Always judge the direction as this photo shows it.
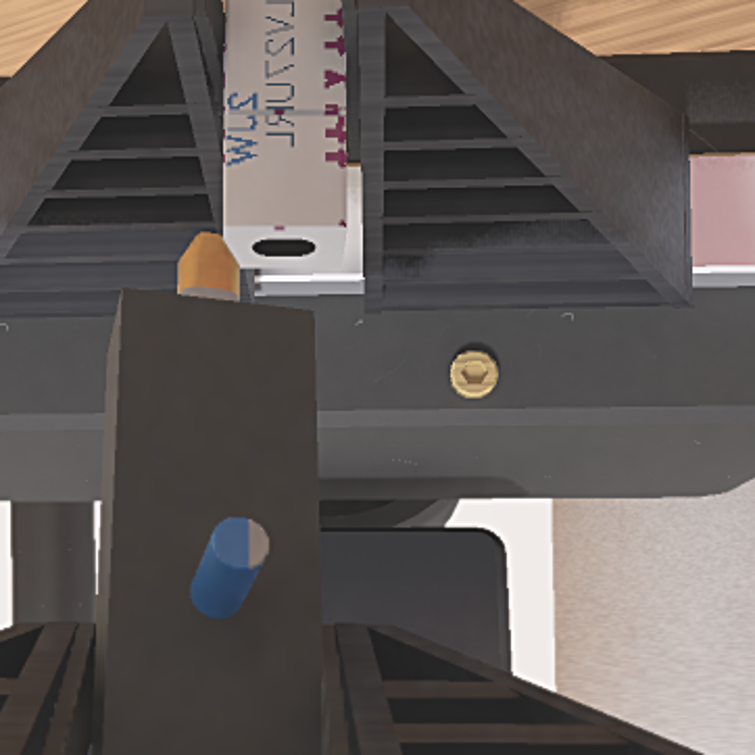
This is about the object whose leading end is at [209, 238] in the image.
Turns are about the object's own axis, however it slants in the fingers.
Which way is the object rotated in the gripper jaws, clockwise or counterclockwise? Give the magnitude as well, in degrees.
Clockwise, 11.9°

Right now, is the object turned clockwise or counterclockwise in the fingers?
Clockwise
